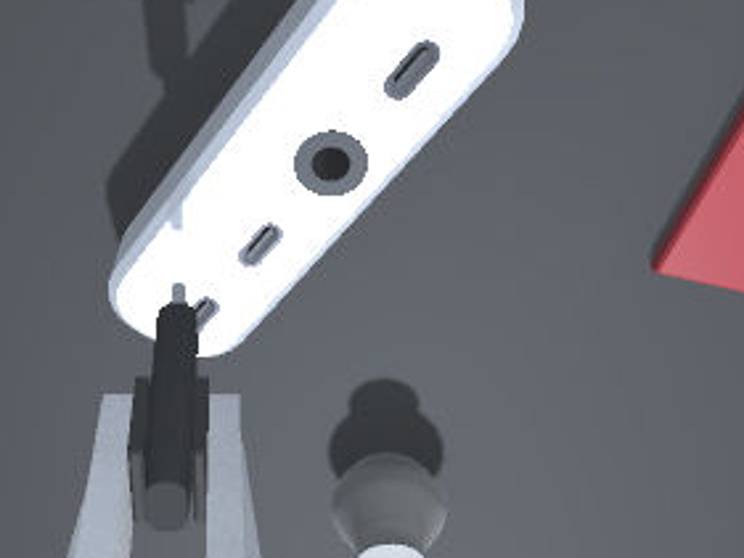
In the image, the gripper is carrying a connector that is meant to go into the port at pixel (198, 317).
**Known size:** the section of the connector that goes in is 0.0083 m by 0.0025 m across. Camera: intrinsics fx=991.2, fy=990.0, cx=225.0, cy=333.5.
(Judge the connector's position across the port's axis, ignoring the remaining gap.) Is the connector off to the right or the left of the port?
It's off to the left.

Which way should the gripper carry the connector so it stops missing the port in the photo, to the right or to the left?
It should carry it to the right.

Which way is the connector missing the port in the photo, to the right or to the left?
It's missing it to the left.

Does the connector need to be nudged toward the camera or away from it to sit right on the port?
Away from it

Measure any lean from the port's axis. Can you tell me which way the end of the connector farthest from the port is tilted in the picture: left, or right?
Right

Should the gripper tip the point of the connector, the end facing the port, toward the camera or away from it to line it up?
Toward the camera

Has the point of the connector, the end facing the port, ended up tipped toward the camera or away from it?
Away from it

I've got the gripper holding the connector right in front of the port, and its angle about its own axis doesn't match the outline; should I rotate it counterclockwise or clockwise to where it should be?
Rotate it 34° clockwise.

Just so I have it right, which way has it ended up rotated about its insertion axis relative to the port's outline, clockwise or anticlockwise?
Anticlockwise

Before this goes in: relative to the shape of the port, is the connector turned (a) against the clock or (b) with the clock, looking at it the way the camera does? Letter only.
a
